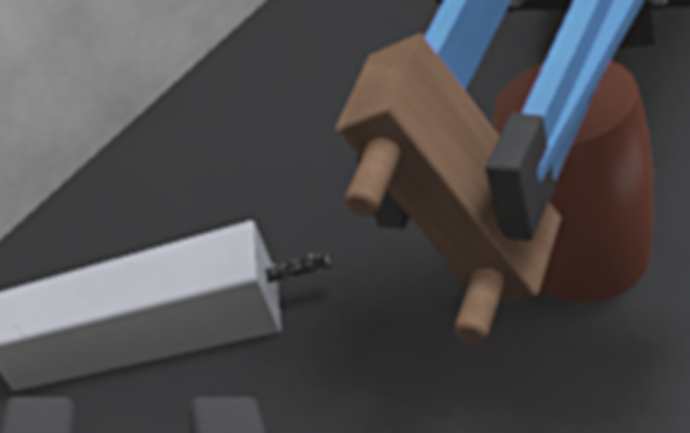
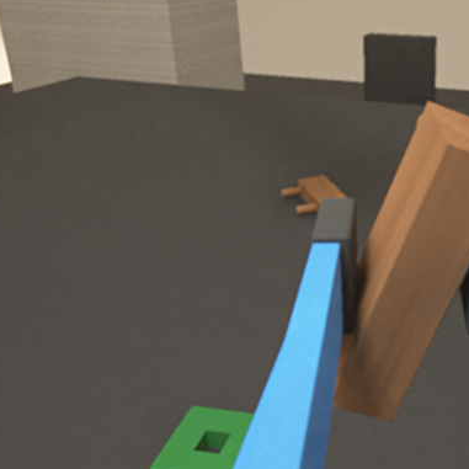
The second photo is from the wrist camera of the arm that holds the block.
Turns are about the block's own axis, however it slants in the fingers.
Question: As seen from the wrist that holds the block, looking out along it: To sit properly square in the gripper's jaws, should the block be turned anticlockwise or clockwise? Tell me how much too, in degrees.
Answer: 22° anticlockwise
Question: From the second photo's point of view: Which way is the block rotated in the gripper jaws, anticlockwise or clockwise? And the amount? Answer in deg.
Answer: 22° clockwise
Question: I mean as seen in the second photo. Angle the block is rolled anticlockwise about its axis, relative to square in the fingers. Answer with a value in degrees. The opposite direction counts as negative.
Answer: -22
